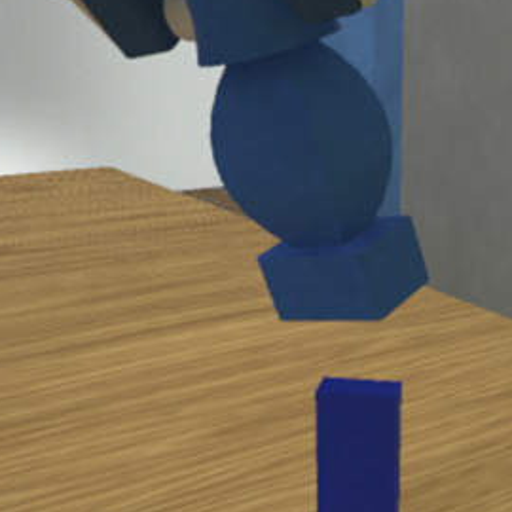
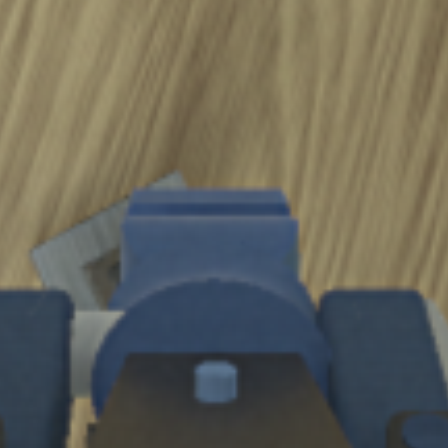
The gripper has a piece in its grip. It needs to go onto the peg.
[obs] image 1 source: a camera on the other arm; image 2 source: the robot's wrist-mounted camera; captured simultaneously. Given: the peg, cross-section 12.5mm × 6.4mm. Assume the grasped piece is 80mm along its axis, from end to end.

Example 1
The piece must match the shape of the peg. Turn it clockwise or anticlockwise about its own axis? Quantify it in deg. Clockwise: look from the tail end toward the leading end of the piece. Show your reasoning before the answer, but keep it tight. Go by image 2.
Across its leading end, its midline runs from (130, 243) to (285, 243)
Matched to the peg, that would run from (138, 279) to (276, 207)
So it's rolled about 27° clockwise
So: Anticlockwise, 27°
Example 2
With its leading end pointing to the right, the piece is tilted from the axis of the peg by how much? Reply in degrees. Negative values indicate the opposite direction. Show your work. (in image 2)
Leading end at (207, 243)
50 mm back along its center line: (213, 368)
If it were straight, that would be at (322, 240)
The difference has a component of 104.5 px to the left
At about 10.21 px/mm, that's 104.5 / 10.21 = 10.2 mm
Its tail end leans asin(10.2 / 50) = 12° that way, so its leading end points to the right
So: 12
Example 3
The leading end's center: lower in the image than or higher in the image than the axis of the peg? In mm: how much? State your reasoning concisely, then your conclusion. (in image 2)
Leading end at (207, 243), peg at (224, 283)
Gap along the axis ≈ 11.6 mm
Pushed straight on, it lands at (190, 243)
Its miss has a component of 40.0 px toward the top of the picture
Scale that way ≈ 7.42 px/mm
Offset = 40.0 / 7.42 = 5.4 mm
So: Higher, 5.4 mm
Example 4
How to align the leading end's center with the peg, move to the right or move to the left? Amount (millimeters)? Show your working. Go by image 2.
Leading end at (207, 243), peg at (224, 283)
Gap along the axis ≈ 11.6 mm
Pushed straight on, it lands at (190, 243)
Its miss has a component of 34.4 px to the left
Scale that way ≈ 6.86 px/mm
Offset = 34.4 / 6.86 = 5.0 mm
So: Right, 5.0 mm
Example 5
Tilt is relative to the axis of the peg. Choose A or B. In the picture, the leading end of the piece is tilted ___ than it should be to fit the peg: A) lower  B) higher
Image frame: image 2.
B
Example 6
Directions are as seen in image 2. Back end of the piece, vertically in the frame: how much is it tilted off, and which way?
13°, down
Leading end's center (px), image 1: (354, 300)
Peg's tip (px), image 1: (359, 386)
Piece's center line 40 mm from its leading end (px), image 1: (268, 42)
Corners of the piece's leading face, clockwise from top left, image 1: (277, 322), (331, 282), (432, 279), (382, 322)
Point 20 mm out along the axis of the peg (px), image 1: (359, 260)
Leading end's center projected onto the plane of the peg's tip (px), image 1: (354, 369)
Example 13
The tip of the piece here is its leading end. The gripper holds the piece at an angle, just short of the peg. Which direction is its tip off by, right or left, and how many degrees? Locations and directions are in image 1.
Right, 17 degrees
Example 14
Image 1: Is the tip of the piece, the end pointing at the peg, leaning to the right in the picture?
Yes
